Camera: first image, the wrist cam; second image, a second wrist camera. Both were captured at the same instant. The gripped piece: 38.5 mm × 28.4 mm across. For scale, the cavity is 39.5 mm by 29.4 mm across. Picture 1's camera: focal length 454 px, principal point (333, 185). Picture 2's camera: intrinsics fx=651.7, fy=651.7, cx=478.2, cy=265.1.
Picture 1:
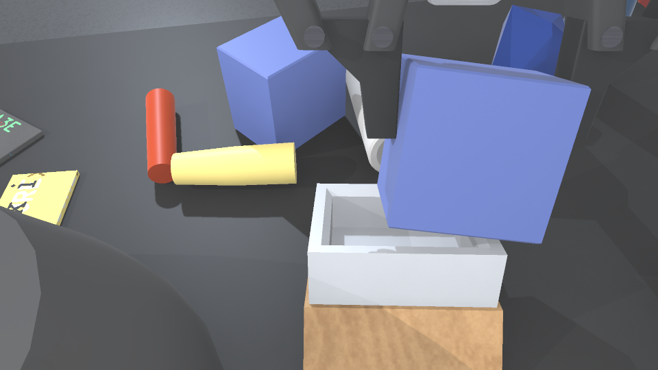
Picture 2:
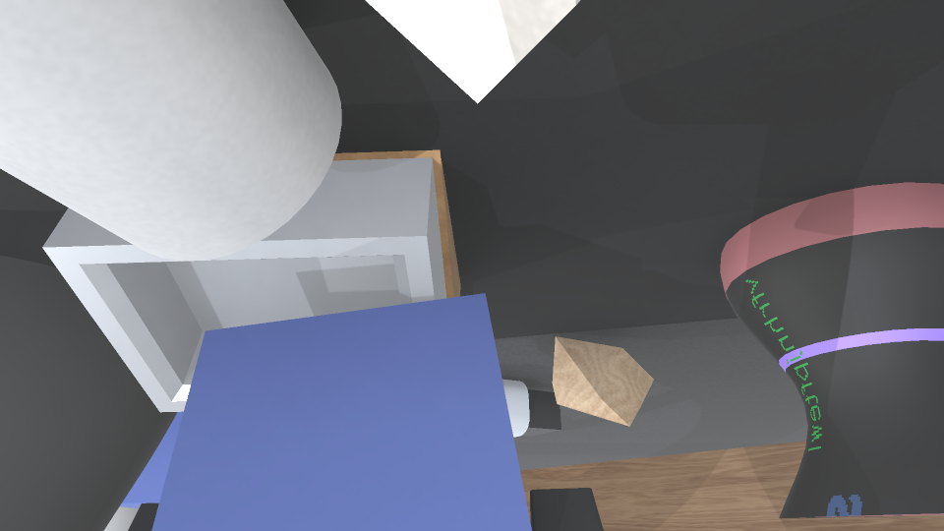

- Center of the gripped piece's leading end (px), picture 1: (450, 213)
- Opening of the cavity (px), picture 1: (398, 214)
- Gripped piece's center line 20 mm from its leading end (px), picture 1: (467, 143)
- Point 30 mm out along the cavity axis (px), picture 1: (406, 114)
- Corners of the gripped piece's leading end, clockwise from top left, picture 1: (378, 187), (499, 201), (537, 244), (389, 227)
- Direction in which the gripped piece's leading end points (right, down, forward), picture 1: [-0.12, 0.93, 0.35]
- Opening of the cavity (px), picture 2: (273, 337)
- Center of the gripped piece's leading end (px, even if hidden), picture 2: (365, 375)
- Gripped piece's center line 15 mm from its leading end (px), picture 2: (364, 460)
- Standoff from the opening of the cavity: 3.6 mm
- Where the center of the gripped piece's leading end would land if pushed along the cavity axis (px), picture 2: (368, 356)
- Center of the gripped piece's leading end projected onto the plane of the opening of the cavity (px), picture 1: (449, 224)
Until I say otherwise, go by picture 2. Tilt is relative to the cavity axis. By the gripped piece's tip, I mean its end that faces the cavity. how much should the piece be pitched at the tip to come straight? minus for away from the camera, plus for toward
+7°
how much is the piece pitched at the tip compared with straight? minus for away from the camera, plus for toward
-7°
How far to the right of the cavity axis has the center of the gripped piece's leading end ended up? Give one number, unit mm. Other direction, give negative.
14.5
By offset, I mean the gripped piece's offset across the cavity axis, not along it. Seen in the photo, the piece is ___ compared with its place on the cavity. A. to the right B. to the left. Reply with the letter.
A
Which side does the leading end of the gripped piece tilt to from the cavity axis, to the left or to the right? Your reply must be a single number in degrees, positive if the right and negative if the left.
-5
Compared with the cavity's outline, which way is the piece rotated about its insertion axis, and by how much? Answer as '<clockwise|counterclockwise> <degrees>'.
counterclockwise 2
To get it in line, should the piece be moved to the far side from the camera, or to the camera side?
To the camera side, 0.9 mm.
